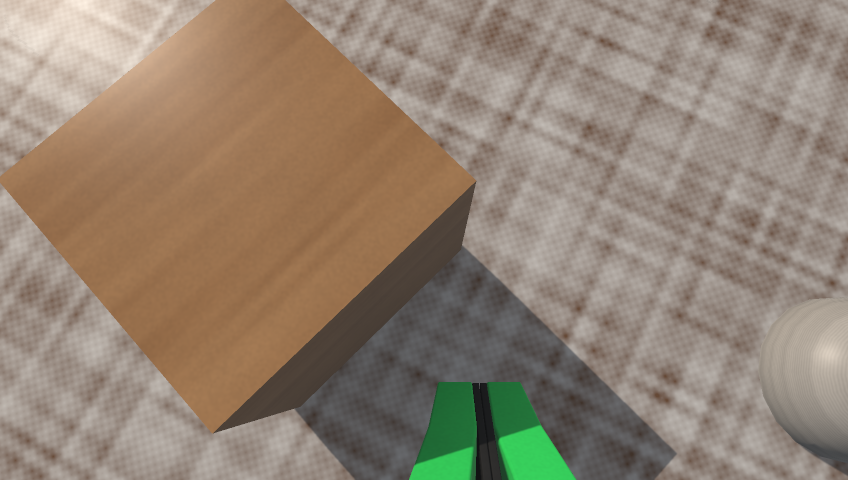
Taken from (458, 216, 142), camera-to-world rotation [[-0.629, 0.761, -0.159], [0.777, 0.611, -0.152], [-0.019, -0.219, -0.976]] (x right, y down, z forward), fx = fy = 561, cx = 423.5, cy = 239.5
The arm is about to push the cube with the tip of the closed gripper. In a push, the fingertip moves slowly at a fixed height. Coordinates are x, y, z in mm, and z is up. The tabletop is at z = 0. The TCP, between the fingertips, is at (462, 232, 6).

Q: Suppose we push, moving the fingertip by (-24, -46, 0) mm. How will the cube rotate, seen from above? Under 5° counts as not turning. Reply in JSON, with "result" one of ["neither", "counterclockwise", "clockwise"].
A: {"result": "counterclockwise"}
